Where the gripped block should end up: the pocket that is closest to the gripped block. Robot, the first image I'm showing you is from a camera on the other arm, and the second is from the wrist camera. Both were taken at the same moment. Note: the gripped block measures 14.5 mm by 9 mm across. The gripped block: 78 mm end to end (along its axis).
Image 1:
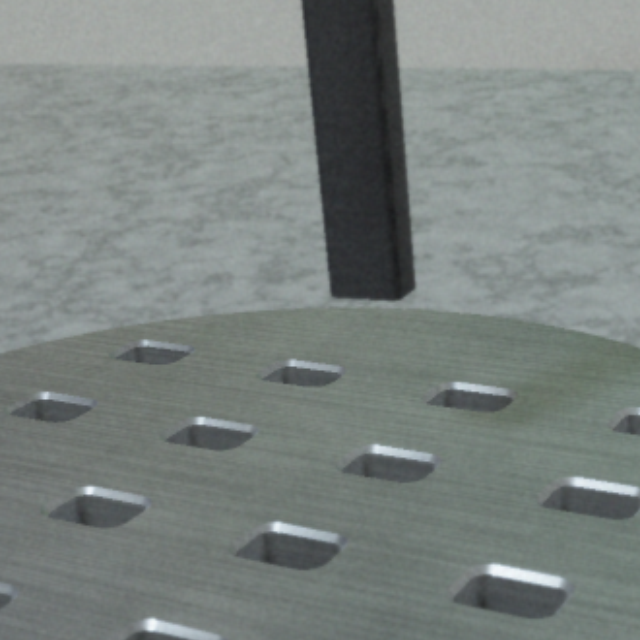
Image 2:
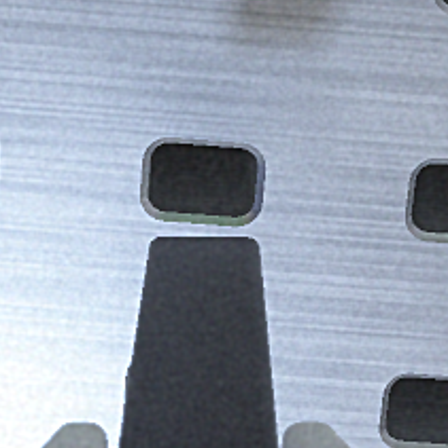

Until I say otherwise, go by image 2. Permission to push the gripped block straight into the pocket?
Not yet. Turn the gripped block 5° clockwise, as seen from its rear end. Shift the gripped block 1 mm towards the camera. Then guide it straight in.
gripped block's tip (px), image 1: [373, 292]
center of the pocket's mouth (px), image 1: [388, 463]
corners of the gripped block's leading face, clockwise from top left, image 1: [327, 298], [348, 283], [419, 287], [399, 302]
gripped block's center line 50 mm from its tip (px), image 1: [348, 14]
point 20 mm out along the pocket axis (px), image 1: [381, 366]
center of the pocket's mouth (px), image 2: [202, 182]
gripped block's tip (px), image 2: [204, 268]
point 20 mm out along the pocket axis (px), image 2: [204, 222]
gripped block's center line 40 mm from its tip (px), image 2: [200, 409]
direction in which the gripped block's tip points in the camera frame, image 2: [0.02, -0.21, 0.98]
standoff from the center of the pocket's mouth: 35 mm
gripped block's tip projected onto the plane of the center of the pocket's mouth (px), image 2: [201, 189]
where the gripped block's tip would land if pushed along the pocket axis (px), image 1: [385, 465]
